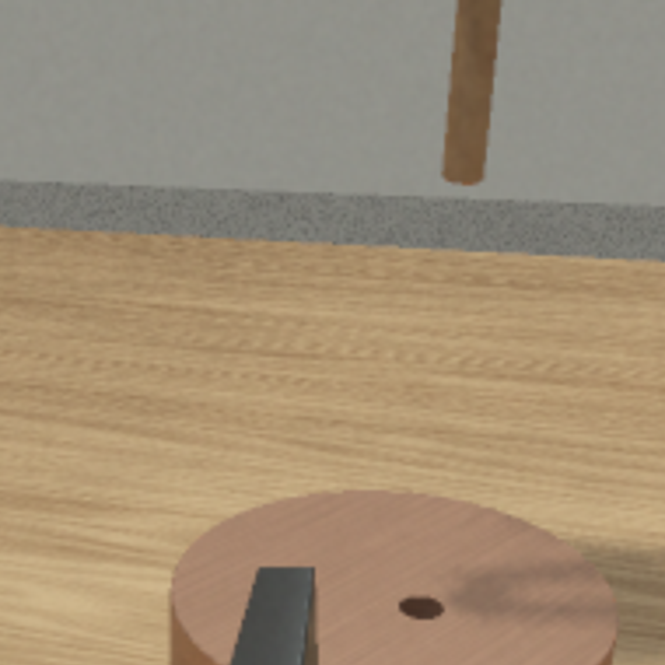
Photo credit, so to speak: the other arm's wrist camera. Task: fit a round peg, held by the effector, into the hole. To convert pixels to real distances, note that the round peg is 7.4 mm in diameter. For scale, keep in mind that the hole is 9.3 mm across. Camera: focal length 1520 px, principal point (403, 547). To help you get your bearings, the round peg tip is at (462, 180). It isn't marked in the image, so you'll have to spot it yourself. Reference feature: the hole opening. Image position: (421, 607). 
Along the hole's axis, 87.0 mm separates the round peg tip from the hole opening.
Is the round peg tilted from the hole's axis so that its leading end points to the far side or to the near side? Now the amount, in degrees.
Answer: 0.0°
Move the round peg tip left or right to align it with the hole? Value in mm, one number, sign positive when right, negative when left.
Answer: 0.0
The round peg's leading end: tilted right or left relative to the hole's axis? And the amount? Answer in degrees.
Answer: right, 0.1°
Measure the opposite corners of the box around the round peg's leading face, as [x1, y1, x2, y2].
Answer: [444, 175, 480, 184]
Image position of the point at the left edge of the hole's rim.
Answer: (398, 605)
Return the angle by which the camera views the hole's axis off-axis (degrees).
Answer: 59.4°
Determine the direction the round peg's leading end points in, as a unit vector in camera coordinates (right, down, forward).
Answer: [-0.08, 0.88, 0.47]
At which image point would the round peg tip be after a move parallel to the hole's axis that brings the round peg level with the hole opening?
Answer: (421, 607)
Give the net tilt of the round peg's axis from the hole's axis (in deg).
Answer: 0.1°
